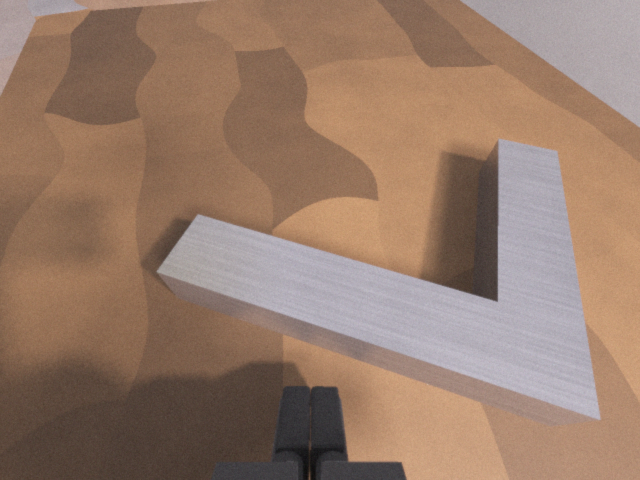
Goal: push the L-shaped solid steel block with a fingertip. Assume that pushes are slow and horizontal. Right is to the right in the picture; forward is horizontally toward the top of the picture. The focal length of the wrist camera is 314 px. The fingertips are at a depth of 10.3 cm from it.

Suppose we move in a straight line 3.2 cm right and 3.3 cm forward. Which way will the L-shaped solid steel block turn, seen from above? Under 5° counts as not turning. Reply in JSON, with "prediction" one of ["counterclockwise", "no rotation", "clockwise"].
{"prediction": "no rotation"}

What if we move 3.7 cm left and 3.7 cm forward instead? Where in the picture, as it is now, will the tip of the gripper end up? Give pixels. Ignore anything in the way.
(217, 302)
